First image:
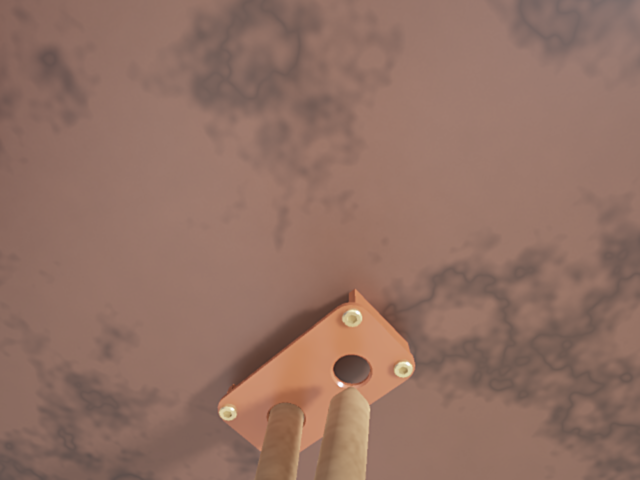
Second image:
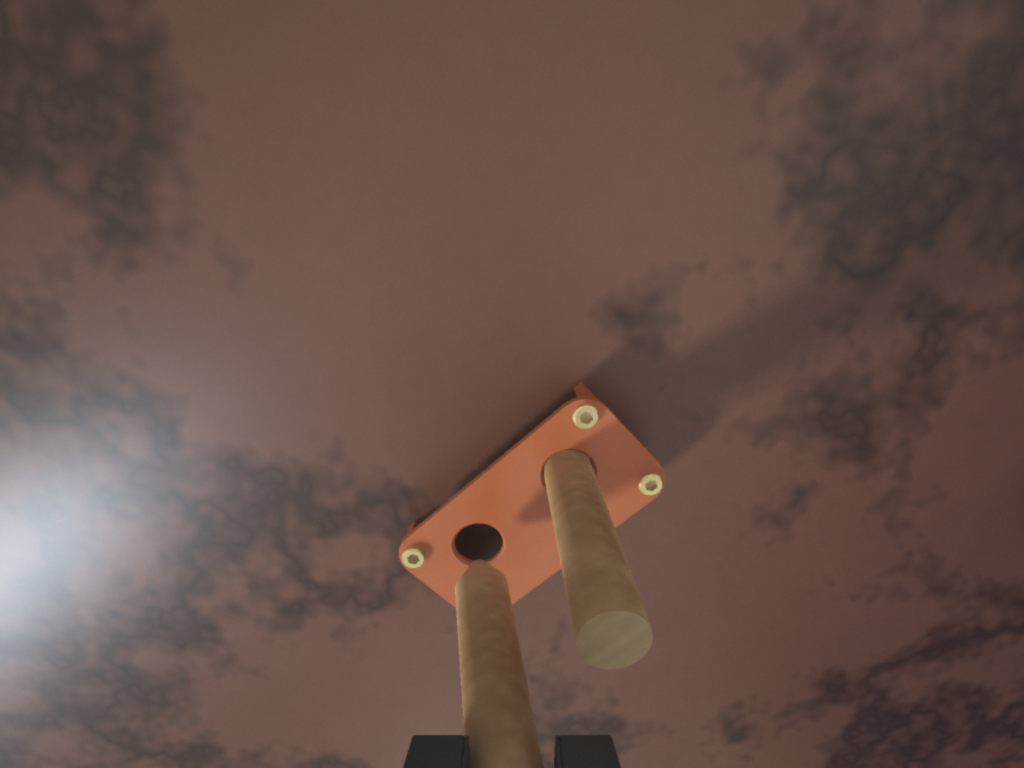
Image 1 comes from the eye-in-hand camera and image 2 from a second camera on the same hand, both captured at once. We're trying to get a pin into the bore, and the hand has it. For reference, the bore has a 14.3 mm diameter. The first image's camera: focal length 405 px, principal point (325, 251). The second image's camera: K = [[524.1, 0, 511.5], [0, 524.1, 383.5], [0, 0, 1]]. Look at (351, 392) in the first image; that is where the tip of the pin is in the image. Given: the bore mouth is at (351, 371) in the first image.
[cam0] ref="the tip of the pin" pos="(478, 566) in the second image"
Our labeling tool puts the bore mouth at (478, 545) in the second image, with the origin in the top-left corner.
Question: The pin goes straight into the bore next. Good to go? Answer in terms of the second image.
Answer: No. Swing the pin's rear end 6 degrees left, pivoting on its tip. Move the pin 1.0 mm farther from the camera. Then slide it straight in.

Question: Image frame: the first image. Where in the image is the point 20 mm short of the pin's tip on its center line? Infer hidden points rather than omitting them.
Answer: (345, 435)

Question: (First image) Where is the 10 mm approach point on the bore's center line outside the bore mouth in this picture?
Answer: (352, 389)

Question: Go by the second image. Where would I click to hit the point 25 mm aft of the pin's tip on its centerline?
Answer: (488, 640)

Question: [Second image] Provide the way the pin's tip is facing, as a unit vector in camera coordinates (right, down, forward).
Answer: [-0.15, -0.36, 0.92]

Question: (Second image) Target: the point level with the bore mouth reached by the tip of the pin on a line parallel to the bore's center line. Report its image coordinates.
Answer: (479, 542)

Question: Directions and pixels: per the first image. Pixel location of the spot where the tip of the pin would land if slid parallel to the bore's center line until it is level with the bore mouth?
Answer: (351, 373)
